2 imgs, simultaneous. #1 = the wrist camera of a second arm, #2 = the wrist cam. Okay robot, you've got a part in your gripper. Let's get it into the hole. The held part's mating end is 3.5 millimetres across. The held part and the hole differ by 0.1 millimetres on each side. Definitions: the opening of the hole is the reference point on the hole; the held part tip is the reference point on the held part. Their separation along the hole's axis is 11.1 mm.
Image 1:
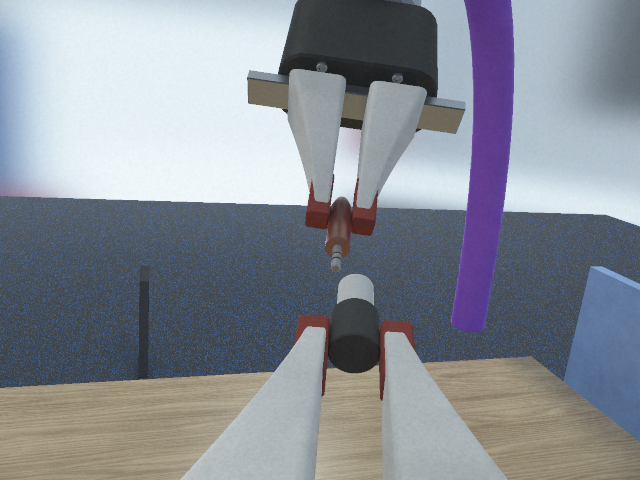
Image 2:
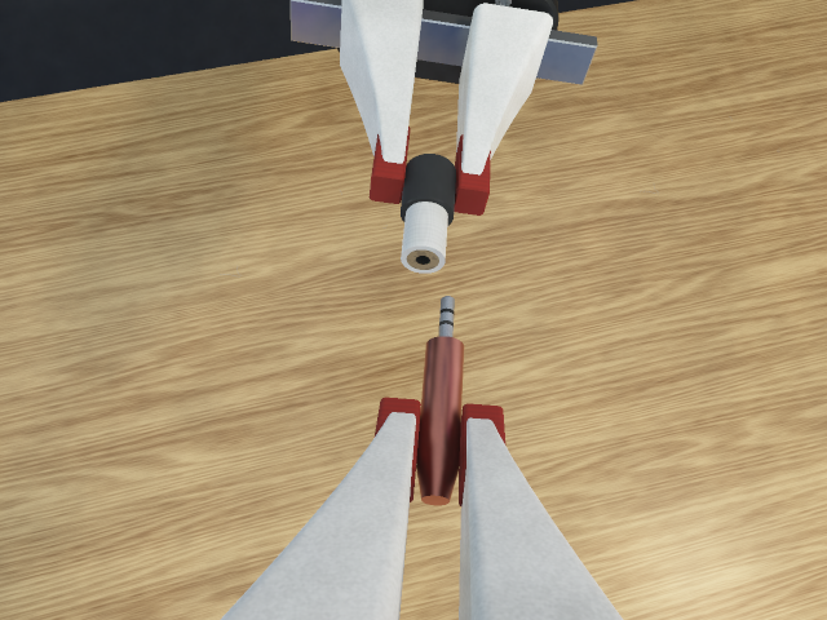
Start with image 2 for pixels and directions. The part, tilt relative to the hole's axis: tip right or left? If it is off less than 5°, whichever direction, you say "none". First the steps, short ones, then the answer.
Tip at (448, 298)
50 mm back along its center line: (435, 492)
If it were straight, that would be at (435, 492)
The difference has a component of 0.0 px right
At about 4.76 px/mm, that's 0.0 / 4.76 = 0.0 mm
Its rear end leans asin(0.0 / 50) = 0° that way
So: none

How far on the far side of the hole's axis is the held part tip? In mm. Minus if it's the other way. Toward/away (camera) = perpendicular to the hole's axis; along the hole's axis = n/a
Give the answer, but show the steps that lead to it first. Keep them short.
Image 2: tip at (448, 298), hole at (422, 260)
Image 1: tip at (335, 268), hole at (355, 288)
Let g be the gap along the axis, d the offset away from image 2's camera, and s the offset to the right in image 2
s ≈ 7.1 mm
In image 2 it looks 9.0 mm out along the axis: 0.79 g + 0.61 d - 0.01 s = 9.0
In image 1 it looks 6.5 mm out along the axis: 0.56 g - 0.82 d + 0.11 s = 6.5
Solving: g = 11.0 mm, d = 0.6 mm
So: 0.6

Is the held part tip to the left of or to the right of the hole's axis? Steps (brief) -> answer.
Tip at (448, 298), hole at (422, 260)
Gap along the axis ≈ 11.1 mm
Pushed straight in, it lands at (450, 263)
Its miss has a component of 27.4 px right
Scale that way ≈ 3.88 px/mm
Offset = 27.4 / 3.88 = 7.1 mm
So: Right
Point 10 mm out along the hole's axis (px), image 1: (356, 271)
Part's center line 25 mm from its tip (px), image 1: (338, 233)
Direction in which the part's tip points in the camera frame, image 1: [-0.06, 0.48, -0.87]
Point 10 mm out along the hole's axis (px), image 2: (420, 291)
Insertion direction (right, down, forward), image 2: [0.07, -0.82, 0.57]
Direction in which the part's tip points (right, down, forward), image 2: [0.07, -0.82, 0.57]
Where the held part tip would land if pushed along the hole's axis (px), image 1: (334, 287)

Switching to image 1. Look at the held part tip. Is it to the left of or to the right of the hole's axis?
Left
